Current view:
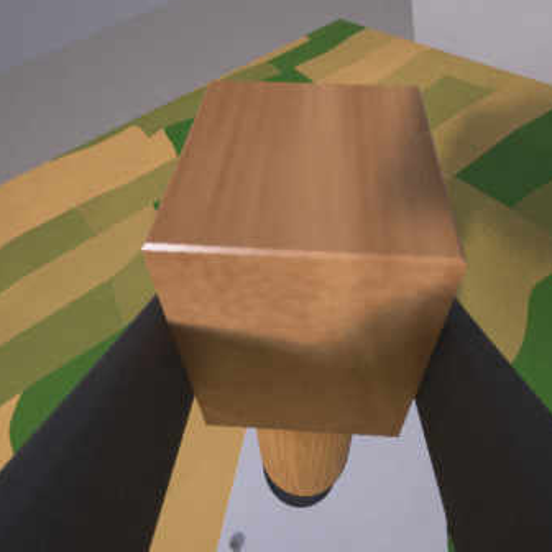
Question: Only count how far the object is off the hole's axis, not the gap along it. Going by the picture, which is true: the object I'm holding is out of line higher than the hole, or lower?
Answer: lower

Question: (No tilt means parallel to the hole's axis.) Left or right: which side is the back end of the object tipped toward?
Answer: Left
